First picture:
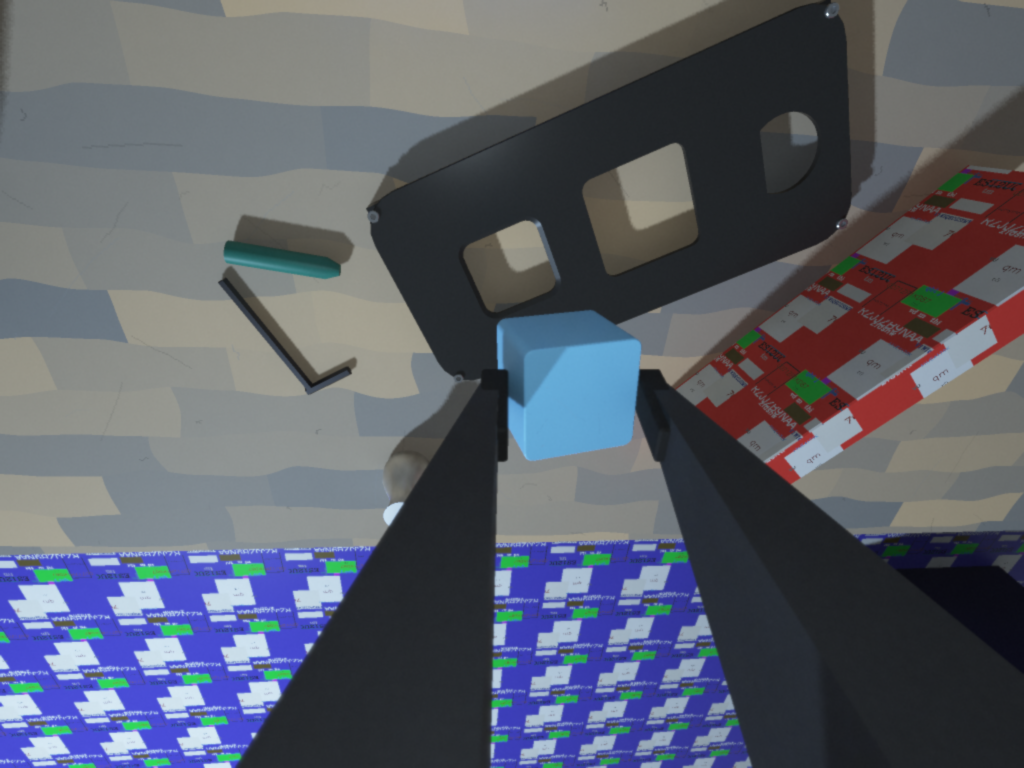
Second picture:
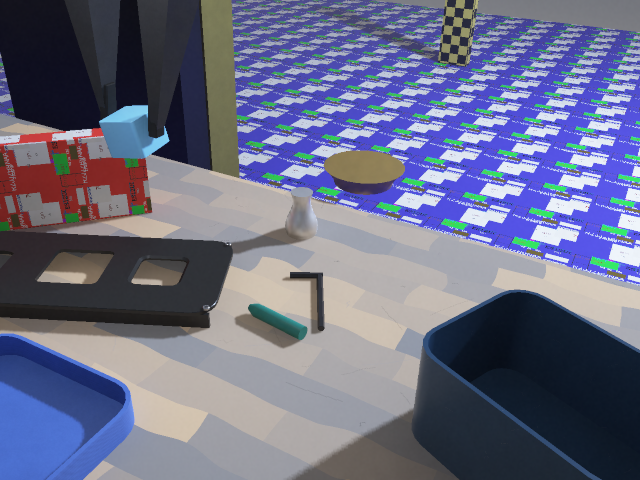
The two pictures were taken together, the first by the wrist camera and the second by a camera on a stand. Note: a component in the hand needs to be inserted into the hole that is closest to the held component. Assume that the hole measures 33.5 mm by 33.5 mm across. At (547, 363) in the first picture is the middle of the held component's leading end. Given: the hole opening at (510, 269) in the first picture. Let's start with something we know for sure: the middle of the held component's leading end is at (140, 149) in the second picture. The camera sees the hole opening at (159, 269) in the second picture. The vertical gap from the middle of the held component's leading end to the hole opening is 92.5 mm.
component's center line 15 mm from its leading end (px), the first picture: (568, 385)
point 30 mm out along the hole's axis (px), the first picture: (518, 292)
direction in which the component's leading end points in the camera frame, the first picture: [-0.27, -0.40, 0.88]
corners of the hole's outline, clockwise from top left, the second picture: (142, 256), (188, 258), (176, 284), (128, 282)
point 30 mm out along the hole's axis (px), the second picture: (154, 233)
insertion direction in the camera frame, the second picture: [-0.02, 0.86, 0.51]
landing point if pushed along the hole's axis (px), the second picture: (156, 270)
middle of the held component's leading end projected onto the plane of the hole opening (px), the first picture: (513, 266)
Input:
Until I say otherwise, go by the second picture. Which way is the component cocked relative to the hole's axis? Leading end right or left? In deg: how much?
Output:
right, 11°
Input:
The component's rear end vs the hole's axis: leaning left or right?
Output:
left
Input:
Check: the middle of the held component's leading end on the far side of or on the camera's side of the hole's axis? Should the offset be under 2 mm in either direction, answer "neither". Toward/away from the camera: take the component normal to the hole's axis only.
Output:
neither
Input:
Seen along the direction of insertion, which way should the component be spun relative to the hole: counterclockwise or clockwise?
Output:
It should be spun counterclockwise.
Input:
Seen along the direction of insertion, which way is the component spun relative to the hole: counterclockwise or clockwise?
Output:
It's spun clockwise.
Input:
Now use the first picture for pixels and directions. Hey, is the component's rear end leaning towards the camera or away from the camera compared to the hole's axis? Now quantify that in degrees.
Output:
towards, 1°
